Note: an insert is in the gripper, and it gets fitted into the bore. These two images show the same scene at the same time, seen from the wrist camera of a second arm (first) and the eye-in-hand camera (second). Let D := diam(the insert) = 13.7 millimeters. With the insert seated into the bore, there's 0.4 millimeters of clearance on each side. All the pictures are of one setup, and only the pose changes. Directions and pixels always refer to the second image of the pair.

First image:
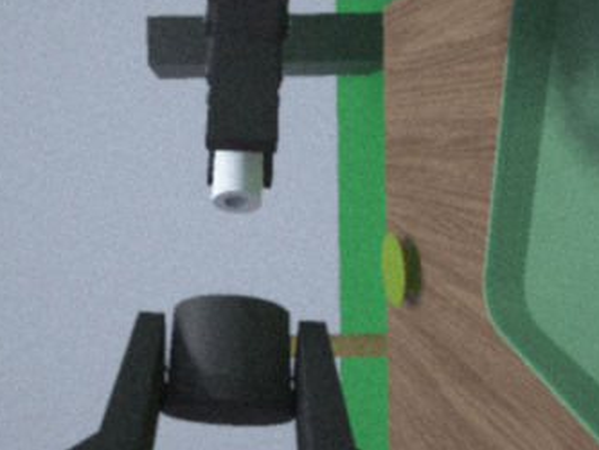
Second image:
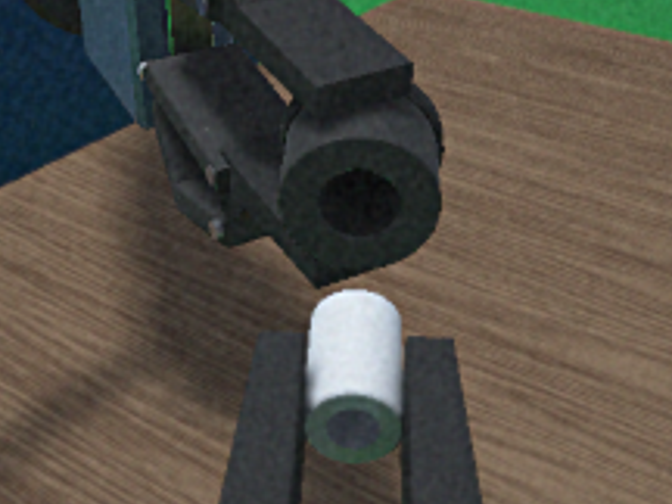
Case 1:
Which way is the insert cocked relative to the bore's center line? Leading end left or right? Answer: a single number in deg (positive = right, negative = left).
0

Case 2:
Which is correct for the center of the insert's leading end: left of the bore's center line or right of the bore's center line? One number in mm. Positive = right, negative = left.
0

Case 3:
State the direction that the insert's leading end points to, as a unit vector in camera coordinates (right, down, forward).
[0.04, -0.47, 0.88]

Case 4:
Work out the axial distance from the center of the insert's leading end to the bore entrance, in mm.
31 mm

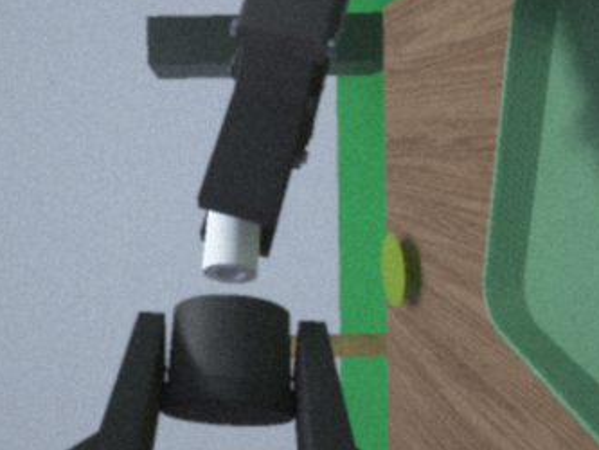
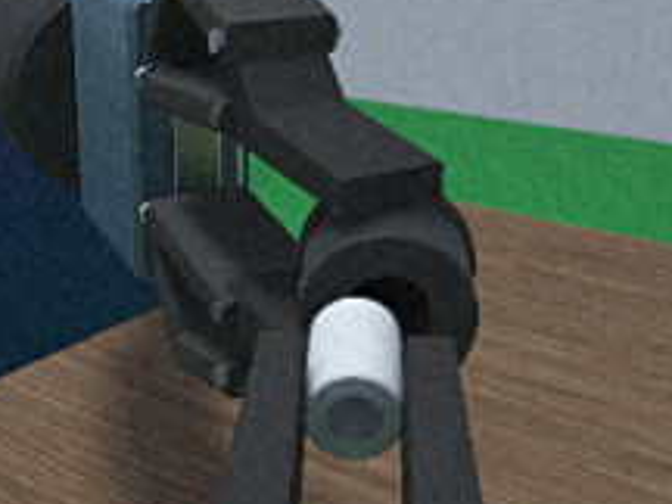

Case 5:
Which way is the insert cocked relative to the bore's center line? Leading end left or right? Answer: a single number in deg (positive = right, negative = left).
0

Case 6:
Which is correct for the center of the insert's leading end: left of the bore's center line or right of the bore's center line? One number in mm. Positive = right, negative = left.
-5

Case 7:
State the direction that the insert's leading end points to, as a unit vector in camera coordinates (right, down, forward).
[0.03, -0.28, 0.96]

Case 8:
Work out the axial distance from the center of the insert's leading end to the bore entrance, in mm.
8 mm

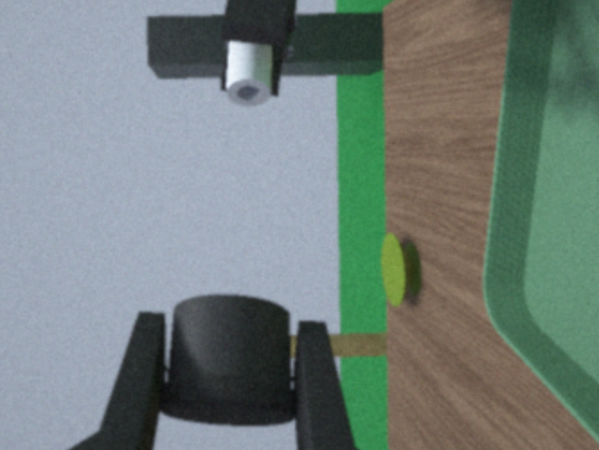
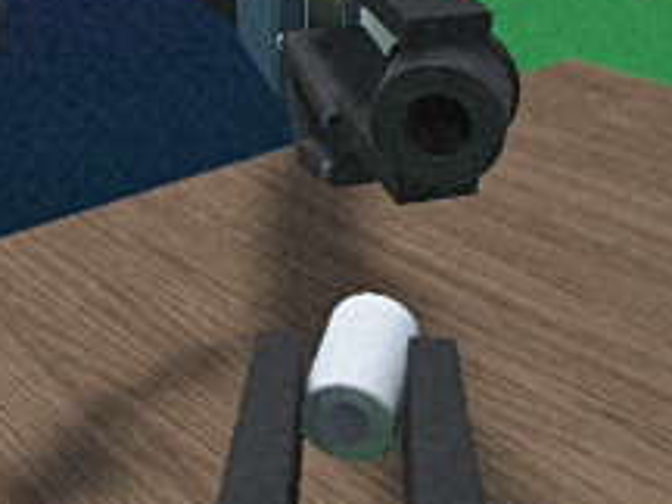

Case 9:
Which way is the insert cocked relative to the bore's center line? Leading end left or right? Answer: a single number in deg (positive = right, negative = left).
0

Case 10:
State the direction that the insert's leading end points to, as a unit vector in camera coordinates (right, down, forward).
[0.22, -0.38, 0.90]

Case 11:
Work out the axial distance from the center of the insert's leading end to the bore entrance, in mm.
69 mm

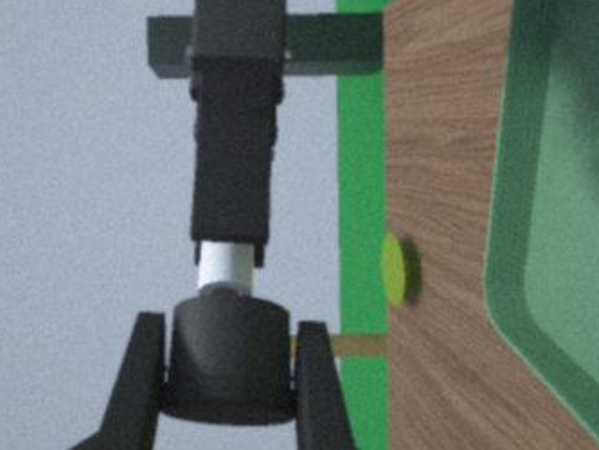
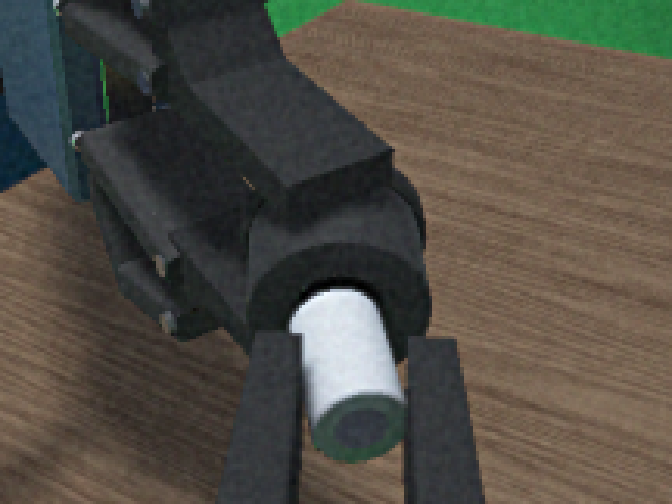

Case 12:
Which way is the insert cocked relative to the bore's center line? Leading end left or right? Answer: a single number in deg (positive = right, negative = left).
-7

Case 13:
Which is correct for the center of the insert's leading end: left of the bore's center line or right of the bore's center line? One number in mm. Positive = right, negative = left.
-1

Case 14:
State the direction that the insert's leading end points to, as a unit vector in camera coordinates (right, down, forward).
[-0.17, -0.47, 0.87]

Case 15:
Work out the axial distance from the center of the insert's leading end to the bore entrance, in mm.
5 mm

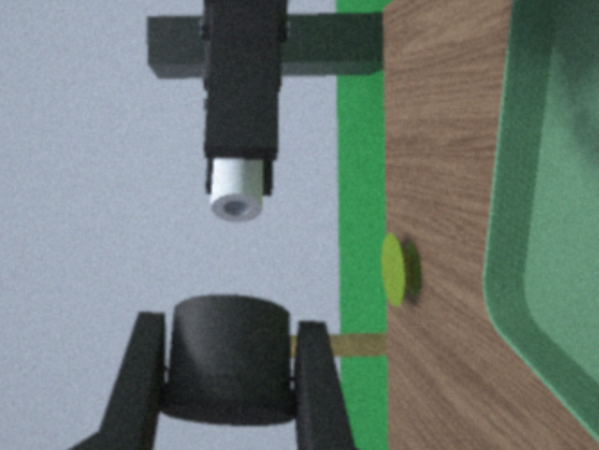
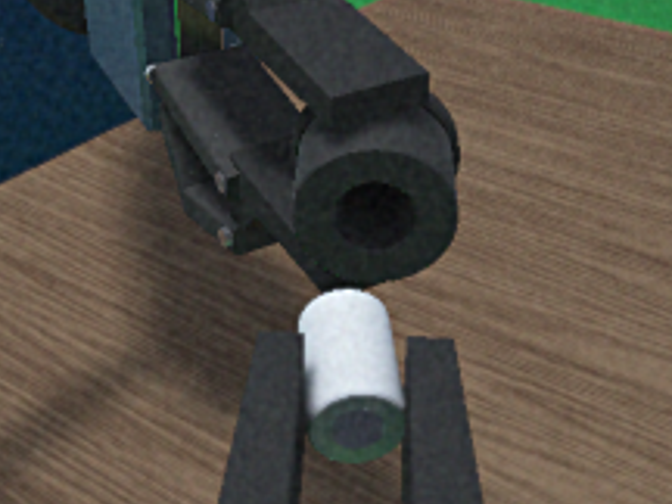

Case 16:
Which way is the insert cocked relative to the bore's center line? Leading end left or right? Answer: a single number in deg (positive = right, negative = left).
-7

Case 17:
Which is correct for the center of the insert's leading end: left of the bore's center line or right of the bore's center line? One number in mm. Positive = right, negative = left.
-5

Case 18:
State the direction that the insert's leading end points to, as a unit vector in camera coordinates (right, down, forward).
[-0.08, -0.48, 0.87]

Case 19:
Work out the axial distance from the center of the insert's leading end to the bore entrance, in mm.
27 mm

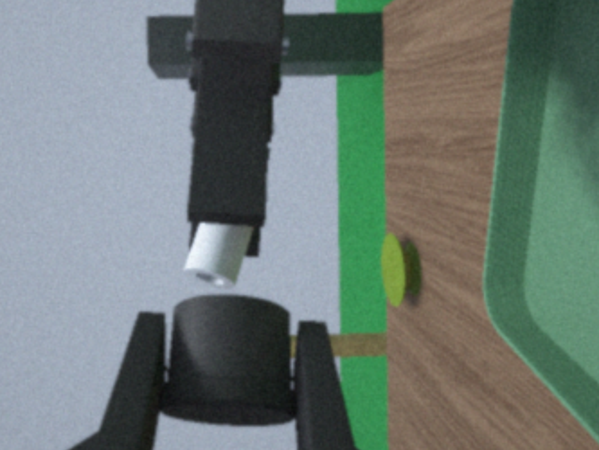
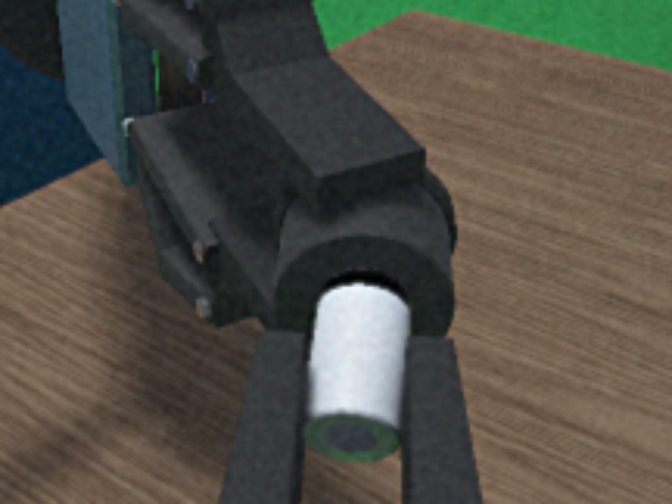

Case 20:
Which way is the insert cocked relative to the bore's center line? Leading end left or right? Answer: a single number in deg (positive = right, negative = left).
+4

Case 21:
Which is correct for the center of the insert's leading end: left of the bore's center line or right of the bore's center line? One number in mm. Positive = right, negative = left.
0

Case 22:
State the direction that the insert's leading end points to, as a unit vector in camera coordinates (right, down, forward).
[0.11, -0.66, 0.74]

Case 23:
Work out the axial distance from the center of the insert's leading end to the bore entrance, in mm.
9 mm
